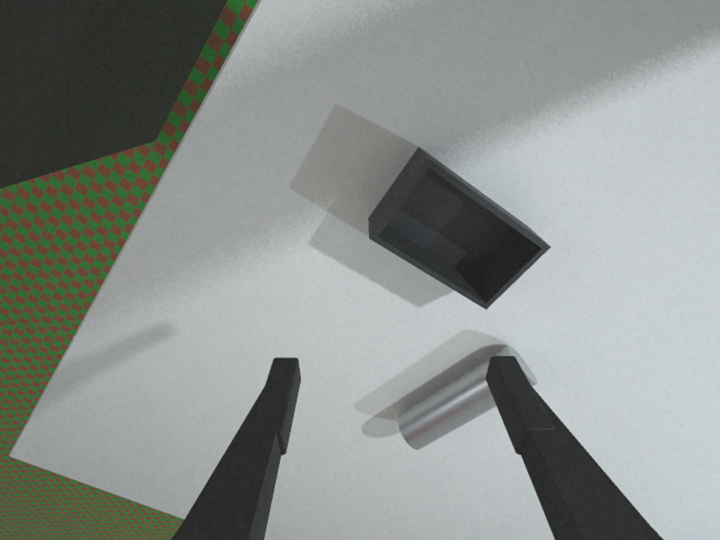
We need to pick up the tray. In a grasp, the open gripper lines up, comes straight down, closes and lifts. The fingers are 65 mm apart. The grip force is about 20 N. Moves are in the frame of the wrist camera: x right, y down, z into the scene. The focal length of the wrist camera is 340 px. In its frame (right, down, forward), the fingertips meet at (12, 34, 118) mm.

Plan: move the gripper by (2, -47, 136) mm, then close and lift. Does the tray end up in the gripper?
No.

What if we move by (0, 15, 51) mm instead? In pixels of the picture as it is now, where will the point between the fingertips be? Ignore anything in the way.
(383, 369)
